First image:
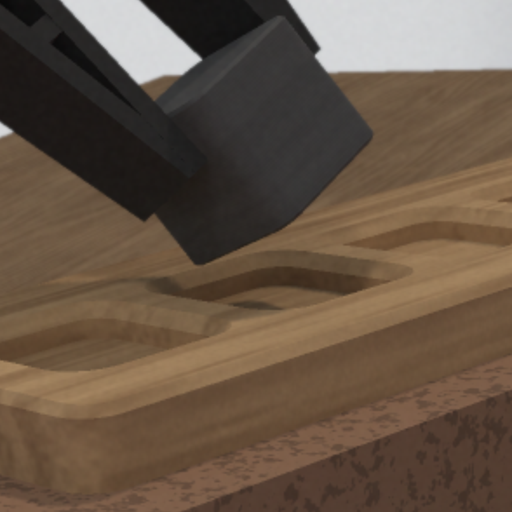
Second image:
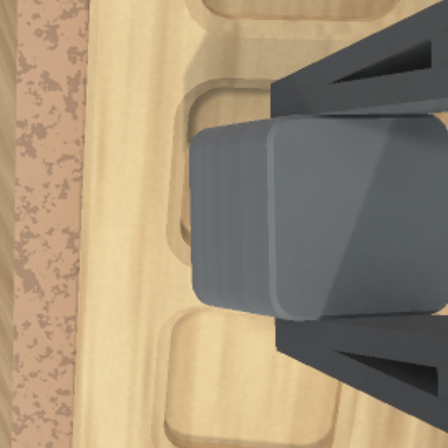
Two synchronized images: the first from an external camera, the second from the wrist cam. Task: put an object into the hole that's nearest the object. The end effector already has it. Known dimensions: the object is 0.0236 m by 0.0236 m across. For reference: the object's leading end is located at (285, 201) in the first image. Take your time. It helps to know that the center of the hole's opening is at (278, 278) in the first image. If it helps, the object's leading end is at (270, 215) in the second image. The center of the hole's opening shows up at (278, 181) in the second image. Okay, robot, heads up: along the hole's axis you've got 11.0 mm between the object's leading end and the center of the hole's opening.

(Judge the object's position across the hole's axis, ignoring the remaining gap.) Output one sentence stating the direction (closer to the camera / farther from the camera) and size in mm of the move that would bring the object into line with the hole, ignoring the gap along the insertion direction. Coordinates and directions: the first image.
Move it 1.1 mm farther from the camera.
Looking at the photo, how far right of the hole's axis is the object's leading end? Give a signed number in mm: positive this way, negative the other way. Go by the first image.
1.7
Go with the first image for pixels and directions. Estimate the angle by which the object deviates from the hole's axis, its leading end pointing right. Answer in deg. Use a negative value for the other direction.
33
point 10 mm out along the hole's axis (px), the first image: (273, 207)
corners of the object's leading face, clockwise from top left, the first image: (281, 179), (379, 132), (290, 226), (193, 269)
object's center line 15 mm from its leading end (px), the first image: (218, 116)
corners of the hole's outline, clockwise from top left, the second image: (191, 90), (390, 97), (363, 269), (177, 258)
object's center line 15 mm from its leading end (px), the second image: (334, 215)
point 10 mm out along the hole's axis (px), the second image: (285, 210)
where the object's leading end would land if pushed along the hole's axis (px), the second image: (263, 183)
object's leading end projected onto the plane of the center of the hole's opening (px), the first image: (290, 279)
